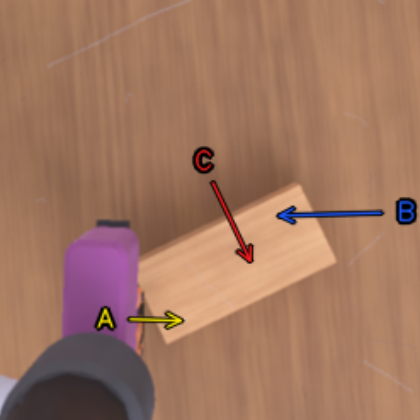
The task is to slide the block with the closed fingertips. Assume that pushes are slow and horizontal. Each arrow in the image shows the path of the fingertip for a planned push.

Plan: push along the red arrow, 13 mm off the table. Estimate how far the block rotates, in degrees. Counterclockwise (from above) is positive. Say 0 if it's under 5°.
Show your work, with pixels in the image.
The push goes from [212, 182] to [250, 260].
In the image, it goes mostly down.
The center of mass is at [233, 260].
The push's line passes right of the center of mass.
Pushing down, right of the center of mass, turns it clockwise.
Answer: -31
